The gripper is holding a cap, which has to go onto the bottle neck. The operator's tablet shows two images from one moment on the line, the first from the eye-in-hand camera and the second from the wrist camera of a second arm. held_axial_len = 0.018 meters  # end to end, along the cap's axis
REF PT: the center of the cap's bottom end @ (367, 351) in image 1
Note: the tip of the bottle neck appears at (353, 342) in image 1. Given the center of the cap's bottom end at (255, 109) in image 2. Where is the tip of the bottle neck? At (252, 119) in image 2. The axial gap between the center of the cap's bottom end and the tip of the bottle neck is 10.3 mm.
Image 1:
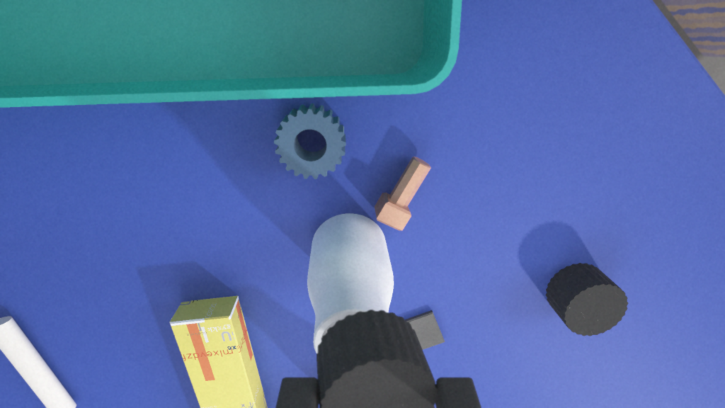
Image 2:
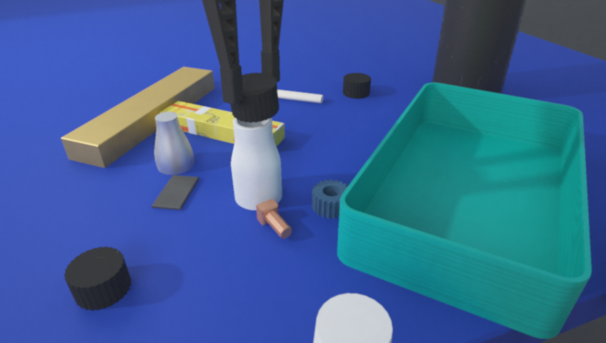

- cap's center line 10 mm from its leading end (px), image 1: (374, 379)
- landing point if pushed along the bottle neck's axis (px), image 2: (256, 124)
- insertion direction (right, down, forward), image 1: [-0.05, -0.39, 0.92]
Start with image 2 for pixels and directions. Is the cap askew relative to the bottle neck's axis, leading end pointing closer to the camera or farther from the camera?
farther
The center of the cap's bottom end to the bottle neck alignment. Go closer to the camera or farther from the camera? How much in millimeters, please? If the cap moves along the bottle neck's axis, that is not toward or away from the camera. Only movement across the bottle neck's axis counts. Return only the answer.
7 mm farther
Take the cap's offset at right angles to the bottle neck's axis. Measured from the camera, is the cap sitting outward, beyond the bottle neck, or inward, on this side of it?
Inward
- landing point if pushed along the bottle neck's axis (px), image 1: (365, 327)
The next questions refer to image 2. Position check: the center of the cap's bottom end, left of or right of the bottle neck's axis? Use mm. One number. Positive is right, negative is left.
2
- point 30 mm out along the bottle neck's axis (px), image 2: (249, 76)
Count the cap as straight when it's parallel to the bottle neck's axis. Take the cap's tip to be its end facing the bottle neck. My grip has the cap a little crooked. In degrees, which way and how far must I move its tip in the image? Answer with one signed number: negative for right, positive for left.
3.5°
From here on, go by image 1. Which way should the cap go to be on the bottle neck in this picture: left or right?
left
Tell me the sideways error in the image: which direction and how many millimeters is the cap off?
Right, 4 mm
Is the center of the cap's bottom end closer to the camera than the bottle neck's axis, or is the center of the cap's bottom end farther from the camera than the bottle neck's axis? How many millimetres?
6 mm closer
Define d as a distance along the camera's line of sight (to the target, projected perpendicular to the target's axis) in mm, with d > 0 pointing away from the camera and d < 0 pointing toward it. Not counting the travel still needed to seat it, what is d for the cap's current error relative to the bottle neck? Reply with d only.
-6
